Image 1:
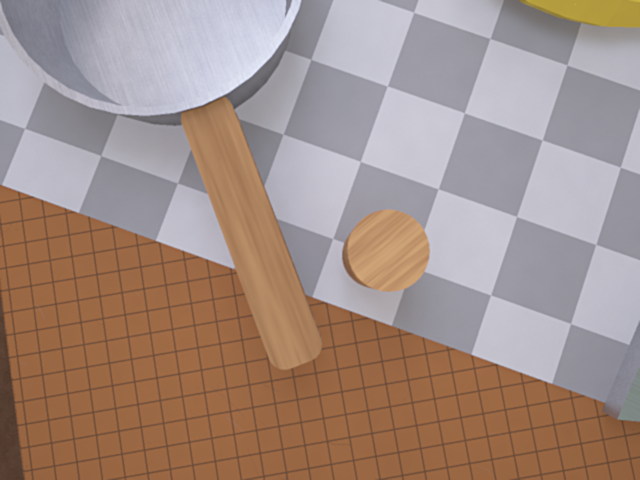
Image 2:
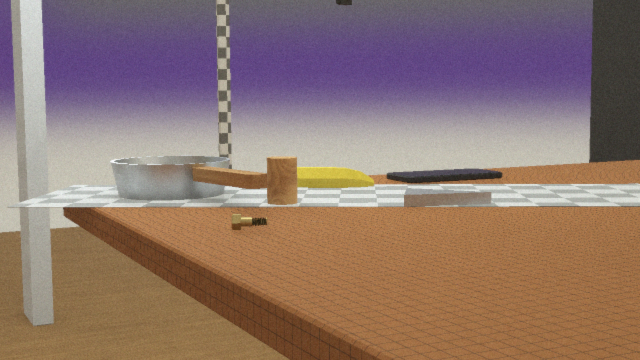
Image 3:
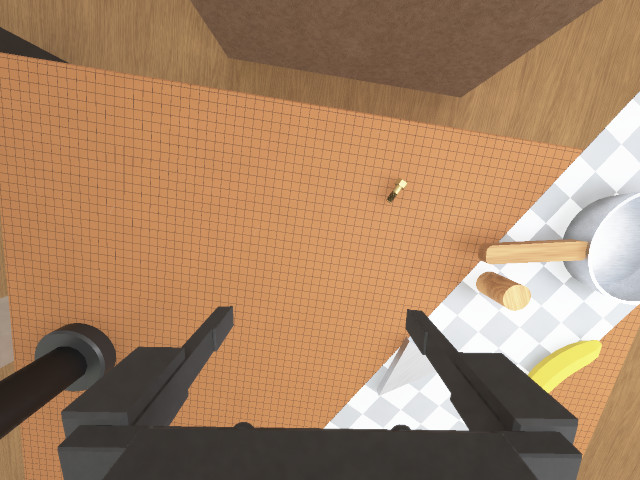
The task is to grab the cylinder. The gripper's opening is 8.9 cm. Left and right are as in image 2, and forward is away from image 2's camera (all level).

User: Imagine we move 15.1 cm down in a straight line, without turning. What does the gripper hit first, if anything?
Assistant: Nothing
